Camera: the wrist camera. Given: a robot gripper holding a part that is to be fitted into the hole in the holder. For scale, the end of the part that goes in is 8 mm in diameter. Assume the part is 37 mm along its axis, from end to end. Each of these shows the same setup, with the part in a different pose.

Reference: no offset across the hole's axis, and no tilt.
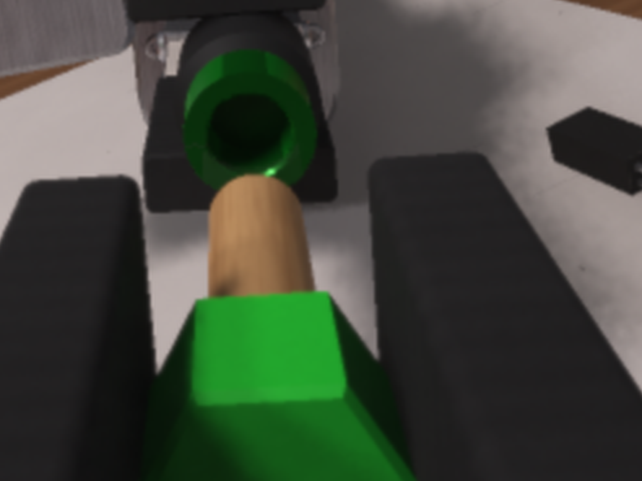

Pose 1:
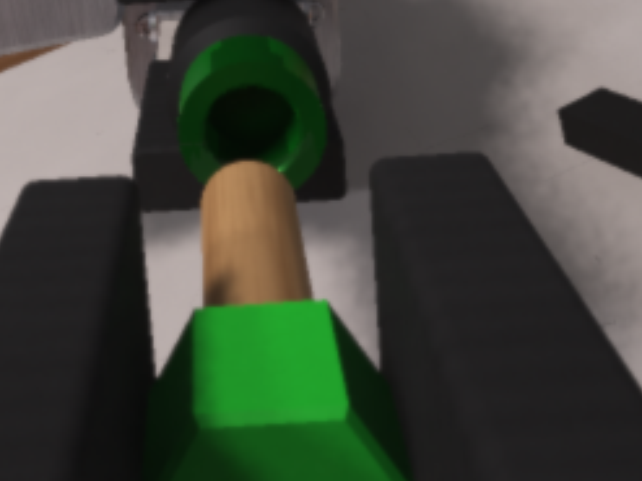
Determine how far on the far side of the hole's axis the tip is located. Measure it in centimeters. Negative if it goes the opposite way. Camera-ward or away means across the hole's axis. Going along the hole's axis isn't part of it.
0.28

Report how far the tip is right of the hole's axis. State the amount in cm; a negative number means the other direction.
-0.09

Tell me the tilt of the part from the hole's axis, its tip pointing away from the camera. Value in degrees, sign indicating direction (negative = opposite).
-2.3

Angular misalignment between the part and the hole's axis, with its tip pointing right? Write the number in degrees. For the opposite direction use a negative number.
-0.5
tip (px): [248, 204]
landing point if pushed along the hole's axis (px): [245, 161]

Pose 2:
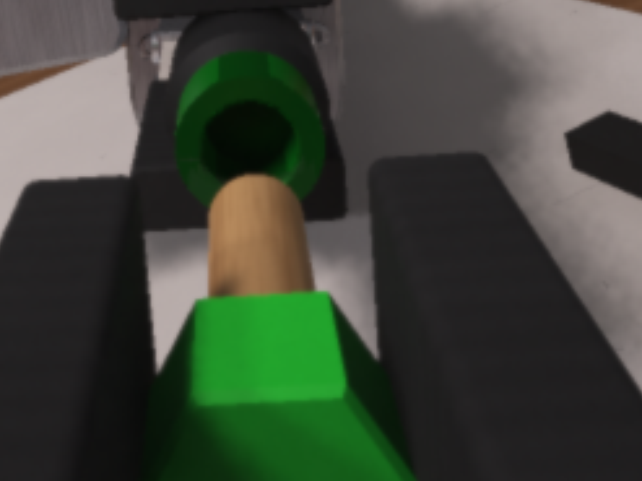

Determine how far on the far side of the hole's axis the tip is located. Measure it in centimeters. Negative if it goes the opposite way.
0.34

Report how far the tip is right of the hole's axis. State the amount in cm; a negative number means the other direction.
0.01

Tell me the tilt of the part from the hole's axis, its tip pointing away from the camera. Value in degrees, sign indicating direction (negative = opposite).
0.0

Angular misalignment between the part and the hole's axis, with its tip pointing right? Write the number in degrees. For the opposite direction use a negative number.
0.0
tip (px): [256, 219]
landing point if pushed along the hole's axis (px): [253, 183]

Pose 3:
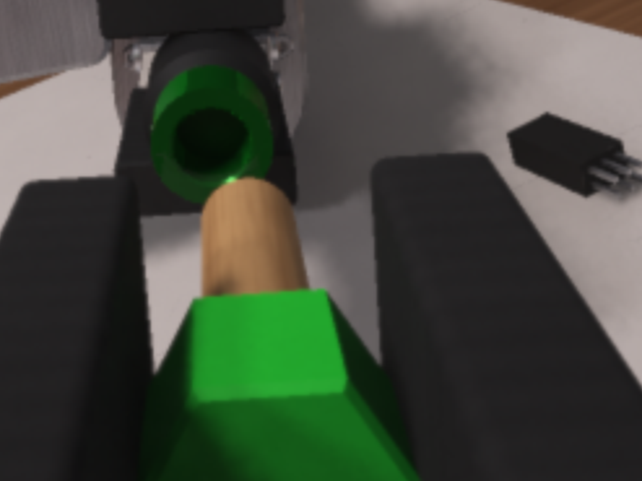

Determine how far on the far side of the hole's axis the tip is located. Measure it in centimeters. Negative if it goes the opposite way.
-0.38

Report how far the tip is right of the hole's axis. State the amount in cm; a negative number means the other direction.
0.31

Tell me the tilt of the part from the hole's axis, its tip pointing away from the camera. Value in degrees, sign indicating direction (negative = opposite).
0.8

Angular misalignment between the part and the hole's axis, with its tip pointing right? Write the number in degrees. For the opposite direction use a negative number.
-0.4
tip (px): [248, 222]
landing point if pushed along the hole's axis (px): [238, 113]

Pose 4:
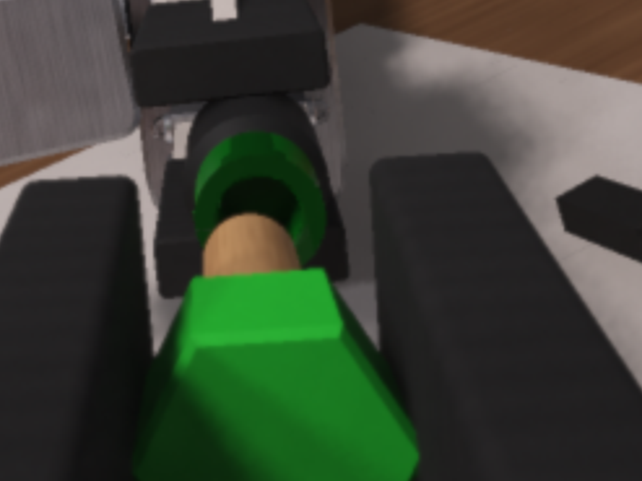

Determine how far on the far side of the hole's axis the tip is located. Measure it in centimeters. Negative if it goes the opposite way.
-0.41

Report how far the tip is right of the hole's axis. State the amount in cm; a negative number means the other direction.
-0.13

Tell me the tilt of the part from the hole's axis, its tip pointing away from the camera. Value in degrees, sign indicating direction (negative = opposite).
5.9

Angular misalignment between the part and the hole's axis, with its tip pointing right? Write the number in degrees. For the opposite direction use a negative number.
-1.0
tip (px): [250, 261]
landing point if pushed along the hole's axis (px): [243, 182]

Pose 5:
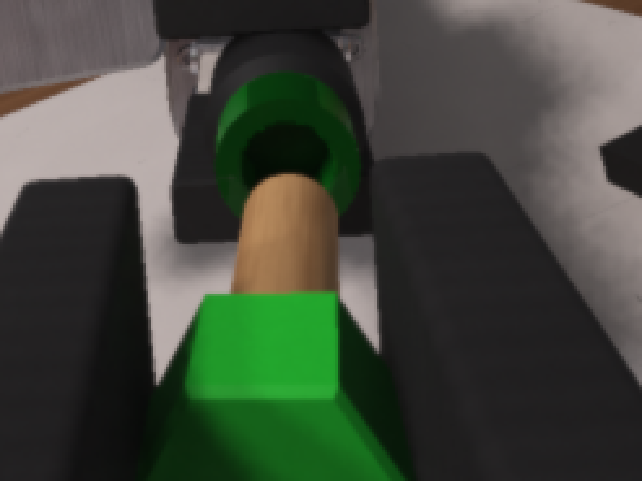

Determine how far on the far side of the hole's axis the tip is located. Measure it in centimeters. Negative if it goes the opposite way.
0.01

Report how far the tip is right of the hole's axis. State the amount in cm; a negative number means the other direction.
0.00

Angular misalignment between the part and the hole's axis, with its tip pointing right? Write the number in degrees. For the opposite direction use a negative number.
3.4
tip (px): [290, 218]
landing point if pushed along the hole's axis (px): [287, 169]

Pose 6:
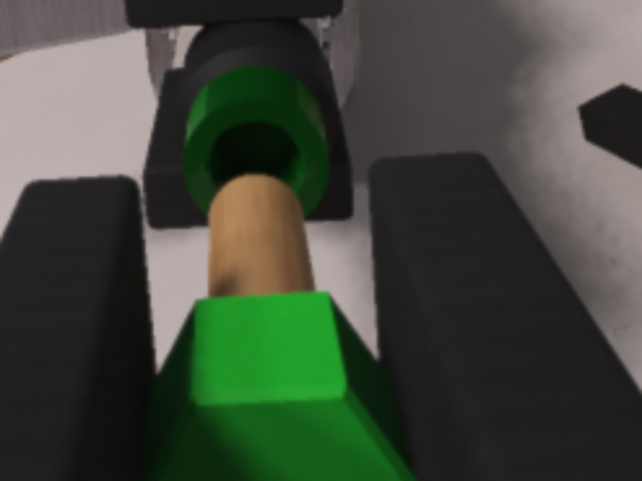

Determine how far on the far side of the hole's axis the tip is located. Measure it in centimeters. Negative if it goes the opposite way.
-0.01

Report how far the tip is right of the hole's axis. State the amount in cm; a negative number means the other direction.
-0.01

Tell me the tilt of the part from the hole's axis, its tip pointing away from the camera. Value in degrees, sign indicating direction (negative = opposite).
3.6

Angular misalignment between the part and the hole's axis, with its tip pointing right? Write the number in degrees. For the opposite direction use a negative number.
-1.5
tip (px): [256, 219]
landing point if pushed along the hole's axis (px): [255, 165]

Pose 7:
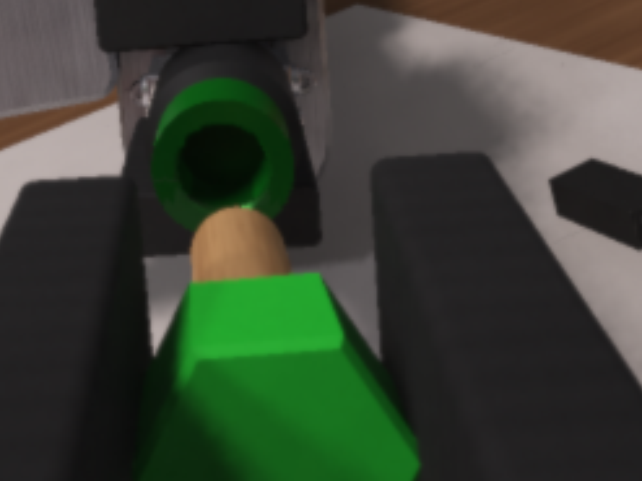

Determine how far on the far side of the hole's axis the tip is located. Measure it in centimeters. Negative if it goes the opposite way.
0.33

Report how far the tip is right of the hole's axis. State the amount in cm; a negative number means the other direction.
0.13

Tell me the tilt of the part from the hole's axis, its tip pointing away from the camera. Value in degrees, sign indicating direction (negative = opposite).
4.6

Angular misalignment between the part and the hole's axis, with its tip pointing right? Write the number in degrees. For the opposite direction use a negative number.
-2.7
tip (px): [237, 253]
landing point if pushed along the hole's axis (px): [236, 202]
